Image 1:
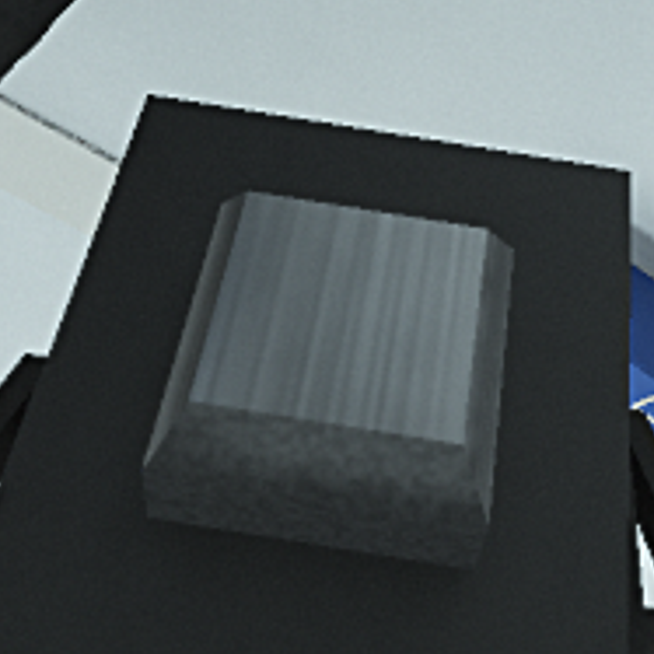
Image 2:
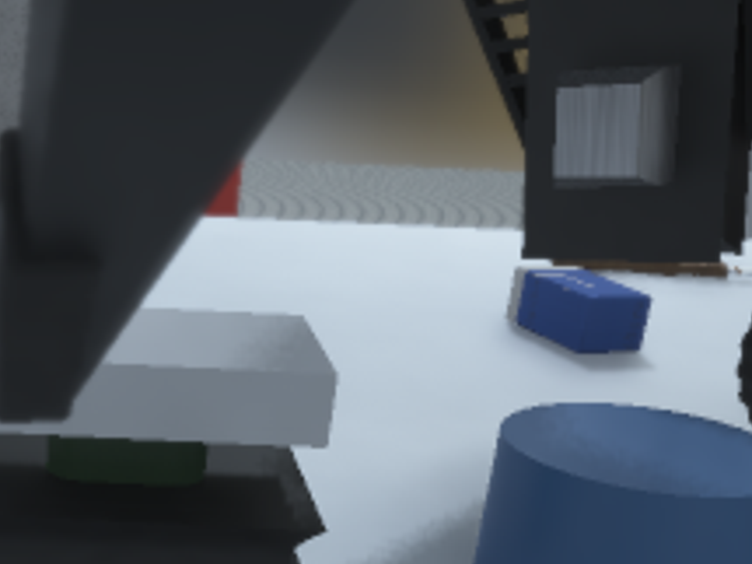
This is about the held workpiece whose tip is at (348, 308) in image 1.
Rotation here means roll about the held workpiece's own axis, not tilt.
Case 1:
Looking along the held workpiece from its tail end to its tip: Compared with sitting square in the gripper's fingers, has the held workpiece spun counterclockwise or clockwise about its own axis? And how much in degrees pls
4° counterclockwise

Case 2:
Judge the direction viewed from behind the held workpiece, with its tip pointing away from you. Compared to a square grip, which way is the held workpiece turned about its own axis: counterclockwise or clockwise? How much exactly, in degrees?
4° counterclockwise
